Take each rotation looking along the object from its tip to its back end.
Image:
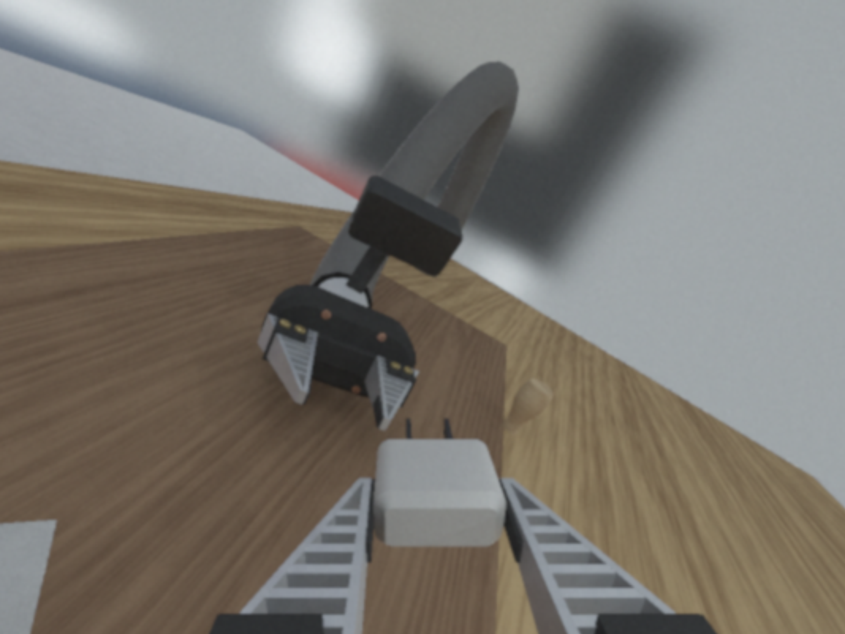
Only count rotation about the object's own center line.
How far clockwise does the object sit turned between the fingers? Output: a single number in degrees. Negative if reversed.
0
